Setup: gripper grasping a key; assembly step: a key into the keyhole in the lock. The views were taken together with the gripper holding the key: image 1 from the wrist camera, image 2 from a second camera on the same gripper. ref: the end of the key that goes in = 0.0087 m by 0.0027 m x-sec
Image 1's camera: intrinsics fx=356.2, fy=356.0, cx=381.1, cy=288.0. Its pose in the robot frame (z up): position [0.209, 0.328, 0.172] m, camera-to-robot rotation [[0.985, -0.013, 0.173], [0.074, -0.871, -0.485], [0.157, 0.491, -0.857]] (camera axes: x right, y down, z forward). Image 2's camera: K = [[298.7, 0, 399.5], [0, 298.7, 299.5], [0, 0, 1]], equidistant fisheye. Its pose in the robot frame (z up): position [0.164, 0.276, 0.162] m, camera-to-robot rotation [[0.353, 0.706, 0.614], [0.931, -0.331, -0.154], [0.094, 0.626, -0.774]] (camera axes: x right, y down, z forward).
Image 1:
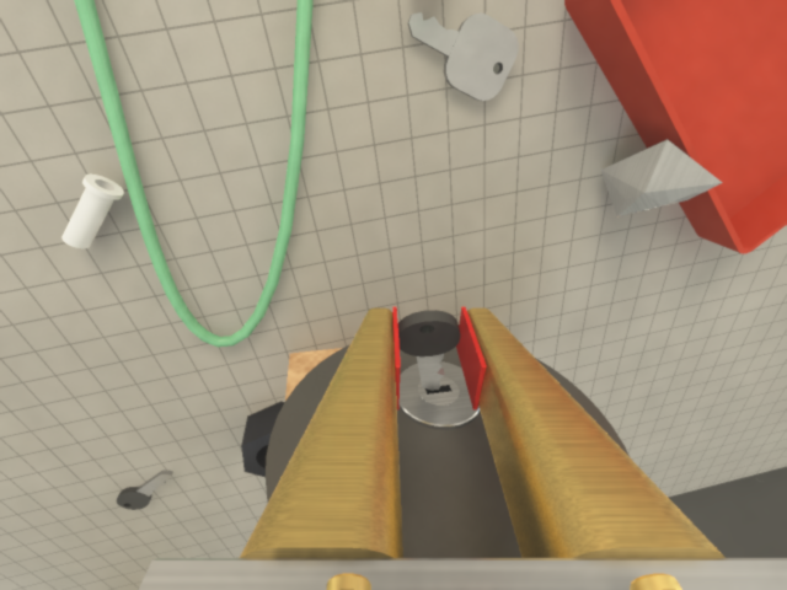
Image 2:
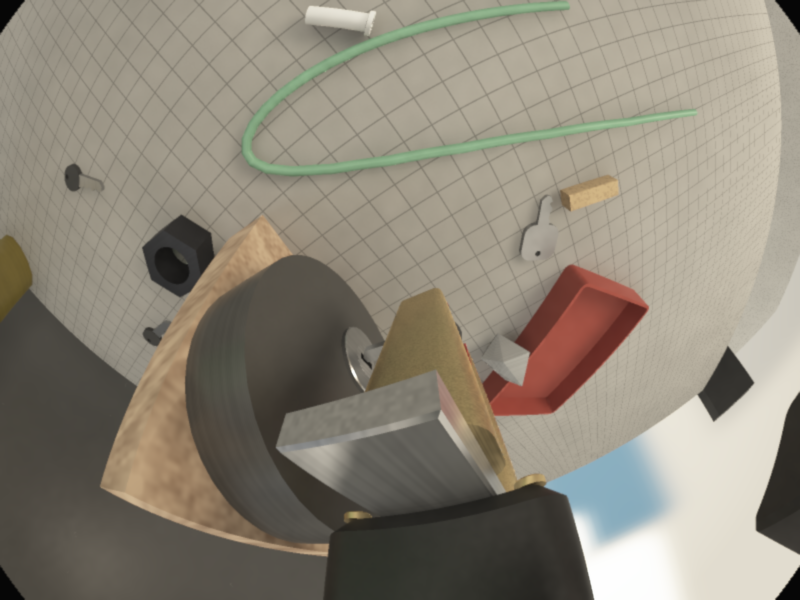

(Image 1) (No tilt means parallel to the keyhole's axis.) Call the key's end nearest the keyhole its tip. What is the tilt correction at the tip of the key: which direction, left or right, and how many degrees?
Left, 6°

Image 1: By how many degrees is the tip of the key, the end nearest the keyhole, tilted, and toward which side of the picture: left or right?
6° to the right

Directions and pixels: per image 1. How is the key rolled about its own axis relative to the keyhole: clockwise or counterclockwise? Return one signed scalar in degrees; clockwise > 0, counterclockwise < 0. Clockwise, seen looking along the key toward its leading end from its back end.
9

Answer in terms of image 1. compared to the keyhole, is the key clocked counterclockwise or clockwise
clockwise

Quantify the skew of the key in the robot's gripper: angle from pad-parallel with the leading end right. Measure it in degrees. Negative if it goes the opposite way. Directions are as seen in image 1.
10

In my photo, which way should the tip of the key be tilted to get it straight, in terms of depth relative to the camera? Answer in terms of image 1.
Toward the camera

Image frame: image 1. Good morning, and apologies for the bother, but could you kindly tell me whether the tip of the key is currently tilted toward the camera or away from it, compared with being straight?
Away
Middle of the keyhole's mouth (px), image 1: [438, 389]
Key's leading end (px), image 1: [434, 386]
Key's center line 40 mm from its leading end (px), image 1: [425, 321]
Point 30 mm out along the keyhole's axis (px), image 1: [445, 320]
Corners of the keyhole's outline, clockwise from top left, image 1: [424, 387], [449, 384], [452, 391], [426, 394]
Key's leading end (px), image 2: [366, 357]
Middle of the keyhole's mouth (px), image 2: [366, 361]
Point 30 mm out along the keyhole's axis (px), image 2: [434, 335]
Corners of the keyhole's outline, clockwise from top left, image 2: [360, 352], [371, 364], [372, 370], [360, 358]
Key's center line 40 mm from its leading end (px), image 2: [451, 331]
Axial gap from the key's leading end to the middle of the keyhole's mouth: 0.8 mm
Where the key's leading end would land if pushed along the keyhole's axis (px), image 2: [365, 358]
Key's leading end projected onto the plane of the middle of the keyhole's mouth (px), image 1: [434, 387]
